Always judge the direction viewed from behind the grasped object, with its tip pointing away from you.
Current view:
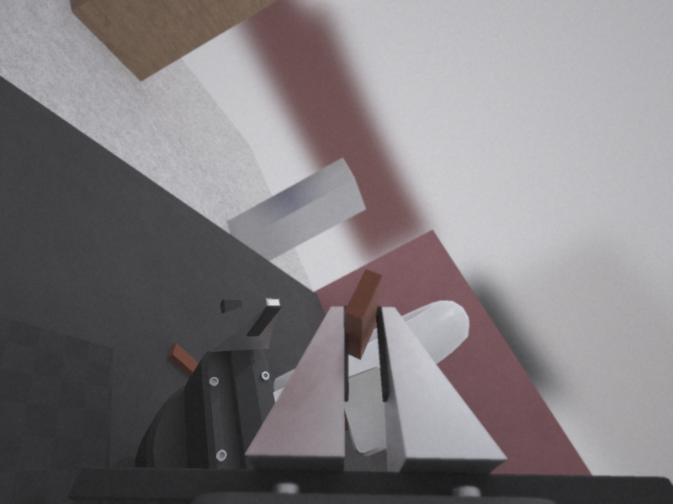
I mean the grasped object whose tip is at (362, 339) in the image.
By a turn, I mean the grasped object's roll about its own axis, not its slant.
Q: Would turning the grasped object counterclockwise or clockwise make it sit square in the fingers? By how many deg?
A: 25 deg counterclockwise
